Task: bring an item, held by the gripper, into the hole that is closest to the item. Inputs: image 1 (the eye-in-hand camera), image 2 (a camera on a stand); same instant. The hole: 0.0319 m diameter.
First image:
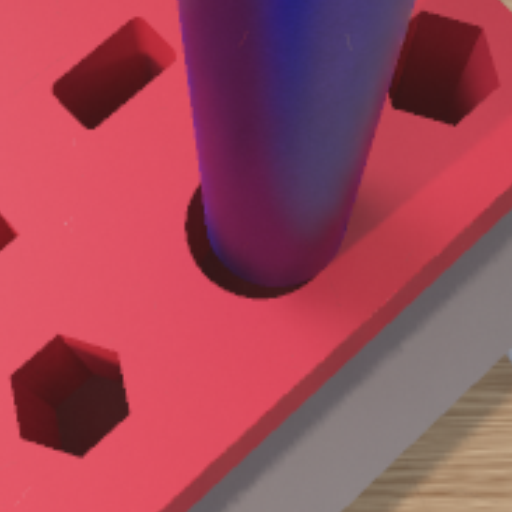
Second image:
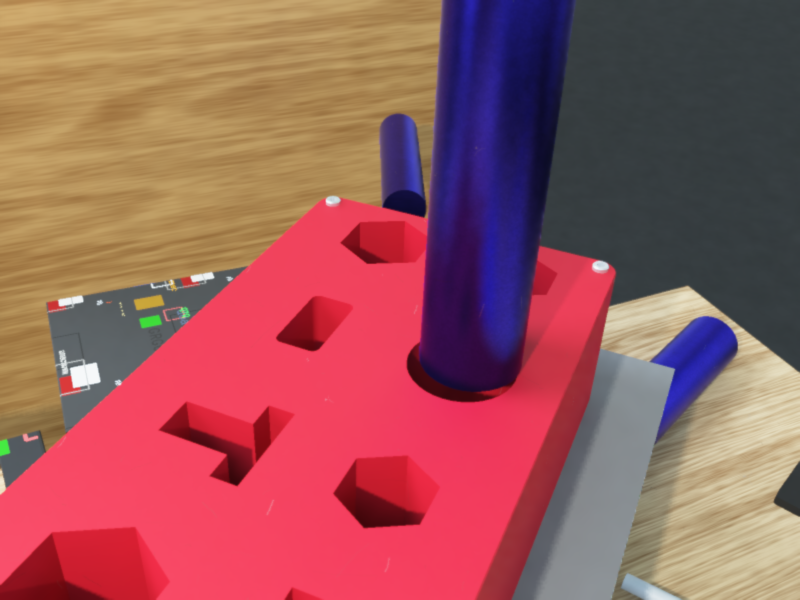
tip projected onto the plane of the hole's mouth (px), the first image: [276, 219]
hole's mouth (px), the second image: [462, 365]
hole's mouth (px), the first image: [260, 225]
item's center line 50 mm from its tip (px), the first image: [283, 127]

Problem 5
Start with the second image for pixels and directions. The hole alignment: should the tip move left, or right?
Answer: left

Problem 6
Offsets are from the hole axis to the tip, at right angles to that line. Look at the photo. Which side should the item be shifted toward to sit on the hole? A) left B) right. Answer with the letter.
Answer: A
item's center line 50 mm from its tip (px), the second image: [486, 204]
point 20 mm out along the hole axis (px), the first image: [261, 194]
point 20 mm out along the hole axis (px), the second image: [467, 308]
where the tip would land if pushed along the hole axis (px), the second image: [470, 360]
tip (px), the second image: [470, 358]

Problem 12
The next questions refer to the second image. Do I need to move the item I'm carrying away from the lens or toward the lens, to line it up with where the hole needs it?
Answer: I need to move it toward the lens.

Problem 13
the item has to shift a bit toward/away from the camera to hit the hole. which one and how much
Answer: toward, 2.7 mm
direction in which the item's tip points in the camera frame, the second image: [-0.04, 0.82, 0.57]
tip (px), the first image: [276, 218]
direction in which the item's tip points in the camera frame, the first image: [0.00, 0.23, 0.97]

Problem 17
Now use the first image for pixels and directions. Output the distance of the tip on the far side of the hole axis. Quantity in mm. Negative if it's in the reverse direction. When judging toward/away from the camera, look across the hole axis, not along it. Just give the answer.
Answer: 1.4

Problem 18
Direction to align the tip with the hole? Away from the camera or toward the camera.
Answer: toward
